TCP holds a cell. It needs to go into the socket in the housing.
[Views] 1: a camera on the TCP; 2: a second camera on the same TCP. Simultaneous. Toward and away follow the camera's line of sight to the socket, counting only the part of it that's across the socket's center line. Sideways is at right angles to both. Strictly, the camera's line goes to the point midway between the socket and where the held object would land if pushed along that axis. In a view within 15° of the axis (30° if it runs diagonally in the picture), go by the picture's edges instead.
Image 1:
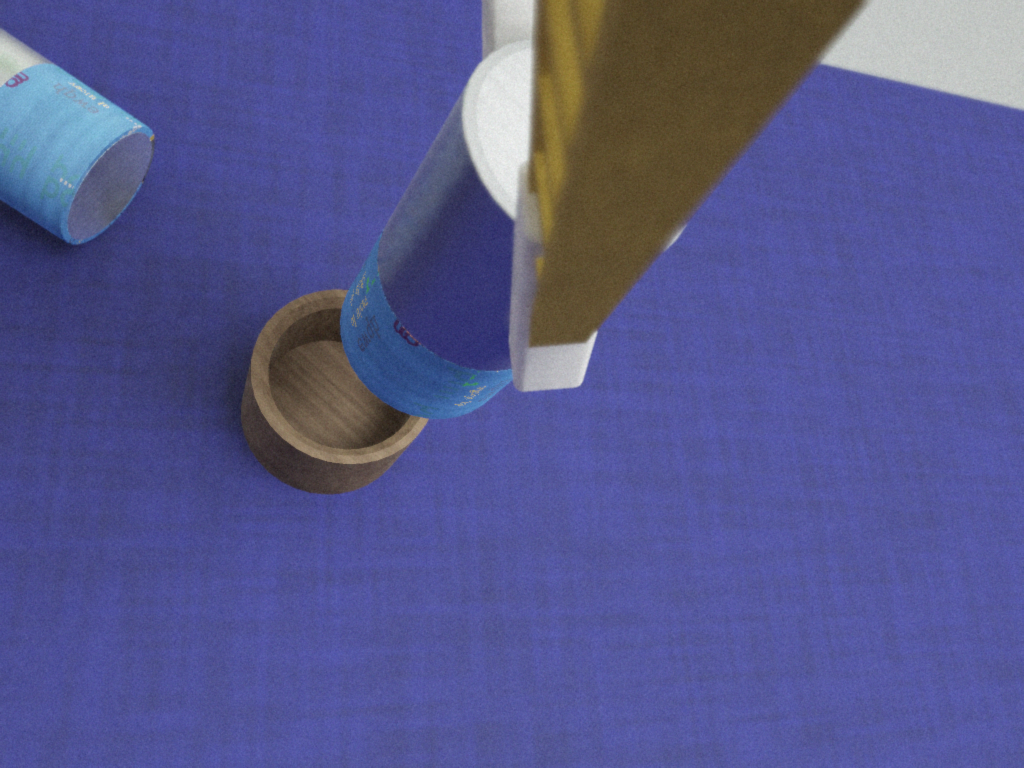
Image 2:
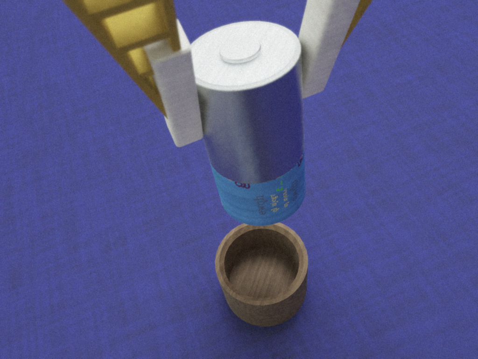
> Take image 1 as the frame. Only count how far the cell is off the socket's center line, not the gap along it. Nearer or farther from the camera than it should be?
nearer
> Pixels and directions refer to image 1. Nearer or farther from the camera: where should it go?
farther
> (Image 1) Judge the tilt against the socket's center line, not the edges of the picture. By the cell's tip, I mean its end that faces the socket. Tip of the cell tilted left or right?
Left
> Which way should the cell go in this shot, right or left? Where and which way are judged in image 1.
It should go left.
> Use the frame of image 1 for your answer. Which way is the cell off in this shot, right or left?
It's off to the right.
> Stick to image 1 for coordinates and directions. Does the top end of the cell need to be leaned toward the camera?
Yes
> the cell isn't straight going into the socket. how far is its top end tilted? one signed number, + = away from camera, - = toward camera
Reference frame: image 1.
+2°
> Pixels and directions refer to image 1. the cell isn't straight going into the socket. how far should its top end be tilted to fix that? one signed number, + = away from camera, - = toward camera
-2°
